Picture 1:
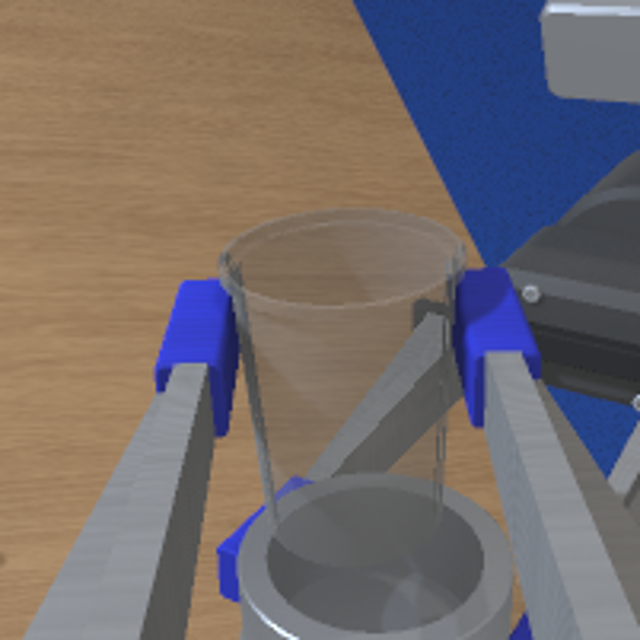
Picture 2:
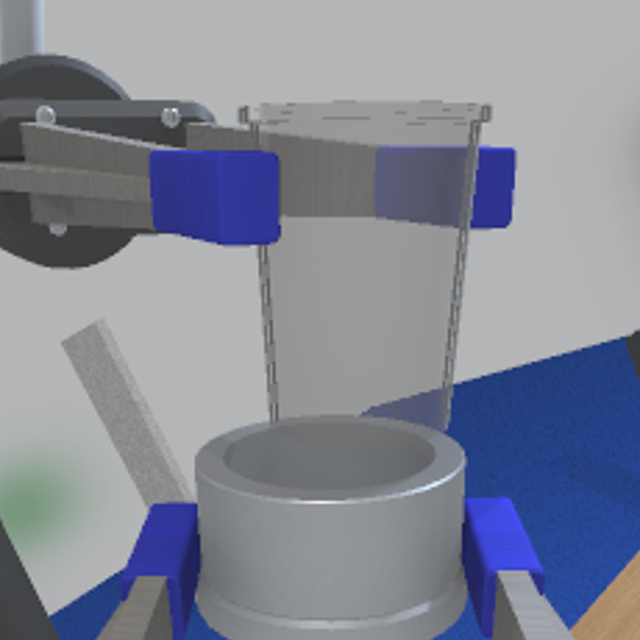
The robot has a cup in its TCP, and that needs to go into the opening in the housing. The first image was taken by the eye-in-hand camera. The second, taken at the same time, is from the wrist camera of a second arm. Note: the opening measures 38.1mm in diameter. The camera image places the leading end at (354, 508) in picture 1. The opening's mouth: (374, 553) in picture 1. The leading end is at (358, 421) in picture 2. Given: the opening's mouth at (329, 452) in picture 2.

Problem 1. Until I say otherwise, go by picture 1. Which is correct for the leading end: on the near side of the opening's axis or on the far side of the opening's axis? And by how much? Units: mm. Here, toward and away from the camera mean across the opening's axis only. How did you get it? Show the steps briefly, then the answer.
Picture 1: leading end at (354, 508), opening at (374, 553)
Picture 2: leading end at (358, 421), opening at (329, 452)
Let g be the gap along the axis, d the offset away from picture 1's camera, and s the offset to the right in picture 1
s ≈ -3.4 mm
In picture 1 it looks 7.7 mm out along the axis: 0.76 g + 0.65 d + 0.01 s = 7.7
In picture 2 it looks 5.2 mm out along the axis: 0.95 g - 0.28 d - 0.15 s = 5.2
Solving: g = 6.3 mm, d = 4.6 mm
=> Far side, 4.6 mm
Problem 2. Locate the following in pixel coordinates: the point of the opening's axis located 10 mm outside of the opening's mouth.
(373, 507)
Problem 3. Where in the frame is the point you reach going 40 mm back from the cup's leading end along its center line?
(344, 307)
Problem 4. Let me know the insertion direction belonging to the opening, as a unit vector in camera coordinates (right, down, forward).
[0.04, 0.89, 0.45]
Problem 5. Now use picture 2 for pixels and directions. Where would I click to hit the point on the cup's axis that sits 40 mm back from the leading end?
(363, 174)
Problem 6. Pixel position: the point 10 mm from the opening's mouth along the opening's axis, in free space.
(328, 397)
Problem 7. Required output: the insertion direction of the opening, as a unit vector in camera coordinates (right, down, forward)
[0.03, 0.92, 0.40]
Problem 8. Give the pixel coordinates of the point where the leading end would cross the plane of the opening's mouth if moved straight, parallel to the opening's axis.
(358, 455)
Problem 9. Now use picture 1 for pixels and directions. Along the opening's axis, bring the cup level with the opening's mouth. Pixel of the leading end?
(354, 536)
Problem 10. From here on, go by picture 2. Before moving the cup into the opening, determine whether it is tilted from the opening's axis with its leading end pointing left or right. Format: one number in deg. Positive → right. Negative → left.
-1
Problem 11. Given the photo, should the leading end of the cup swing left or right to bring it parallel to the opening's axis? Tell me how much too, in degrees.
Right, 1 deg
